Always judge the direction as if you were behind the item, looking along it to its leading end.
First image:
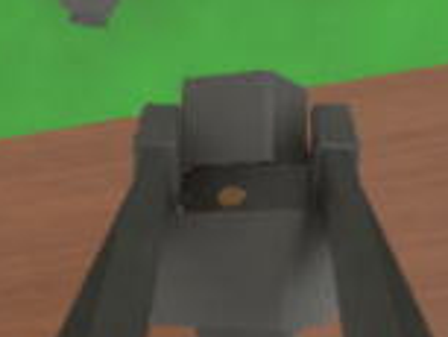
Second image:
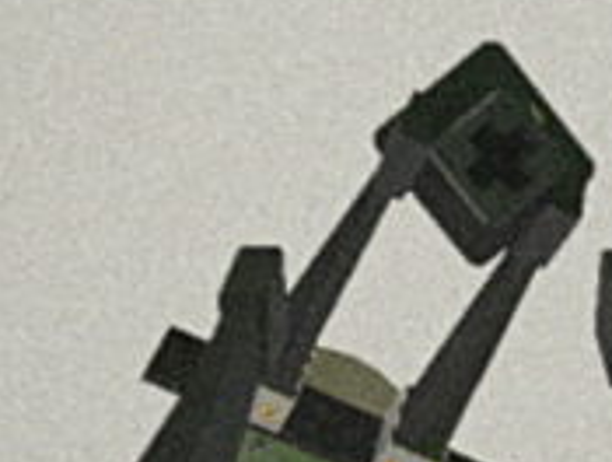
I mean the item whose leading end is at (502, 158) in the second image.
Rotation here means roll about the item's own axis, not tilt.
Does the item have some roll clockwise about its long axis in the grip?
No
